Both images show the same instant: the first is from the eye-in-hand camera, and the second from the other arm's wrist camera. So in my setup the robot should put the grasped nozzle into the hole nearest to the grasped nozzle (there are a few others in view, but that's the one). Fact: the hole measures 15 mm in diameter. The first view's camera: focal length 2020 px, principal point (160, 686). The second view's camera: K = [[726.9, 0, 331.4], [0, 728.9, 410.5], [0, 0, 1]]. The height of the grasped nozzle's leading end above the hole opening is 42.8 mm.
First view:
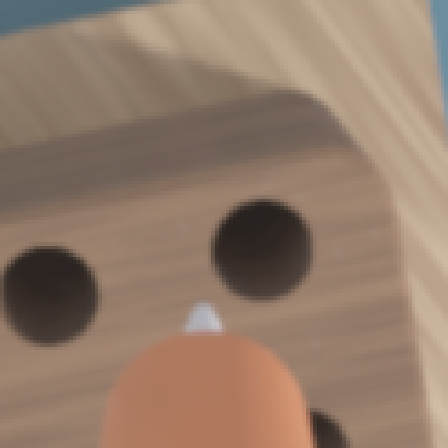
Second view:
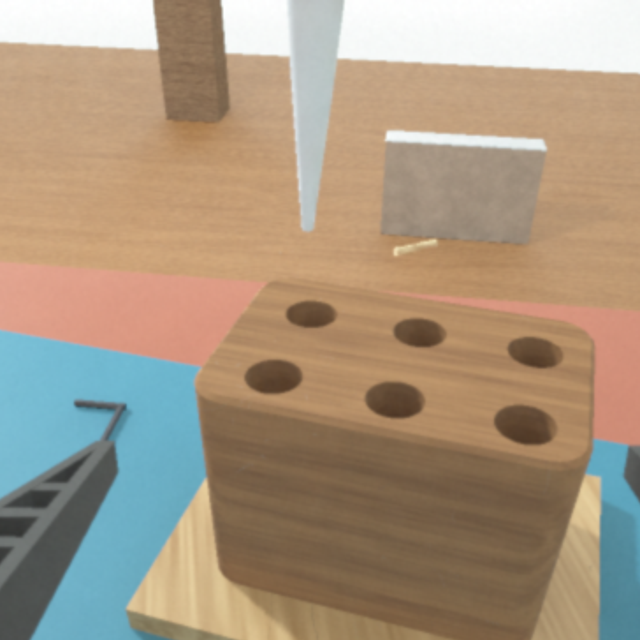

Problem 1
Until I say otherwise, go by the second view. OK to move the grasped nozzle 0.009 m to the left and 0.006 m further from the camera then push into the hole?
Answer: Not yet. Tilt the grasped nozzle's back end 2° to the left, pivoting on its tip. Then make that move, and guide it straight in.
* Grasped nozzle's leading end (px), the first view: (202, 313)
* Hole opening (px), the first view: (262, 251)
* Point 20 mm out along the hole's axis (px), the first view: (272, 278)
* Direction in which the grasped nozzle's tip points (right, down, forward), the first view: [0.01, -0.40, 0.92]
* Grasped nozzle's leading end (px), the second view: (307, 228)
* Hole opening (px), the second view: (273, 376)
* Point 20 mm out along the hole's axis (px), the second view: (270, 308)
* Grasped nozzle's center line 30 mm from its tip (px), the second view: (312, 79)
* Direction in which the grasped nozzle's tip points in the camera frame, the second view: [-0.05, 0.77, 0.63]
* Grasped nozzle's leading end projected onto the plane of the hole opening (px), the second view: (308, 389)
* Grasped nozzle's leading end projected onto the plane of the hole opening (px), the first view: (190, 249)
